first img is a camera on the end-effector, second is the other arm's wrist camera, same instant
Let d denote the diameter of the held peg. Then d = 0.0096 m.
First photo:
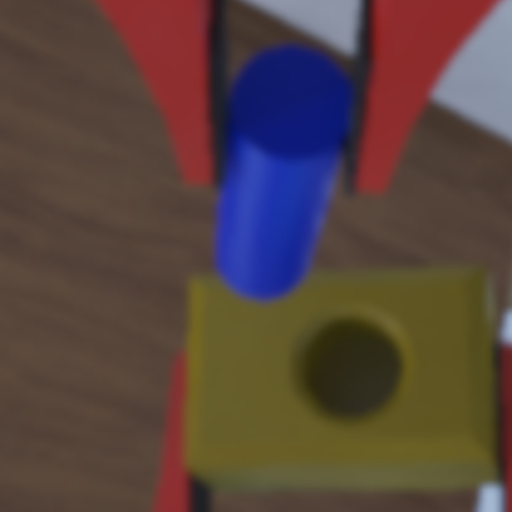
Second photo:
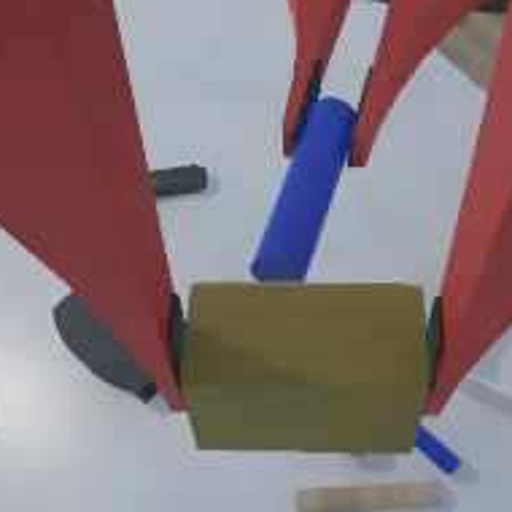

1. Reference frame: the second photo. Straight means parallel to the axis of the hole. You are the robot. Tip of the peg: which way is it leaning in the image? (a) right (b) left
b
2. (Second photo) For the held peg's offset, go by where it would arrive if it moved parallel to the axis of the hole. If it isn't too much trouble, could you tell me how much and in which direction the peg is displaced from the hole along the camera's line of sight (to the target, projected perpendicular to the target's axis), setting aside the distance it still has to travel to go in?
8.5 mm away from the camera
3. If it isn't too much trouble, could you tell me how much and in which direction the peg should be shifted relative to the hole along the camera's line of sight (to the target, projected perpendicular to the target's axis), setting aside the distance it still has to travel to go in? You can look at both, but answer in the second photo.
8.5 mm toward the camera
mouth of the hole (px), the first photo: (350, 364)
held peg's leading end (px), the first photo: (263, 253)
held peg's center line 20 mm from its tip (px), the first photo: (276, 186)
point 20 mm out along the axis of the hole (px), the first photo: (320, 314)
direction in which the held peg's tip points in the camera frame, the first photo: [-0.05, 0.38, 0.92]
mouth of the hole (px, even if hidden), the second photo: (318, 312)
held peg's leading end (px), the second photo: (277, 275)
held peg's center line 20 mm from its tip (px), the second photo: (308, 189)
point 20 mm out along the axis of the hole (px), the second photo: (319, 212)
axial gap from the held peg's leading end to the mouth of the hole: 13.1 mm
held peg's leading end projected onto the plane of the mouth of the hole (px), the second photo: (274, 340)
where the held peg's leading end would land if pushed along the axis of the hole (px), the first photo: (286, 289)
